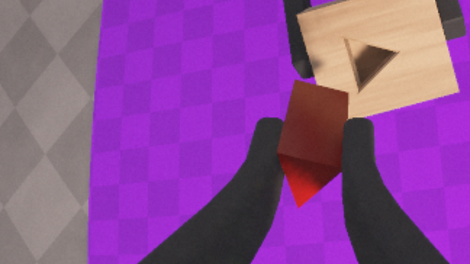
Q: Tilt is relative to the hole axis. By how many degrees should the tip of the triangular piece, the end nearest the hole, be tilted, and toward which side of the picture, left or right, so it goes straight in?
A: 3.5° to the right

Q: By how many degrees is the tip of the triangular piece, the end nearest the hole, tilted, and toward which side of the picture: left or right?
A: 3.5° to the left

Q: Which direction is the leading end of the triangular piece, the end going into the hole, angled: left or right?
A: left

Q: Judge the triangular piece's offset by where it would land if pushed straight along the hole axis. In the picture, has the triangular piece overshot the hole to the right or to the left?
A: It has overshot to the left.

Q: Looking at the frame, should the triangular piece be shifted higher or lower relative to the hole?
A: Higher

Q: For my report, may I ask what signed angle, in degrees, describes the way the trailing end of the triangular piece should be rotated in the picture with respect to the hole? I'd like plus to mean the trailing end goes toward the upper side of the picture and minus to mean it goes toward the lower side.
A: +12.7°

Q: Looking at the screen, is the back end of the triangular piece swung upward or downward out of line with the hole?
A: downward
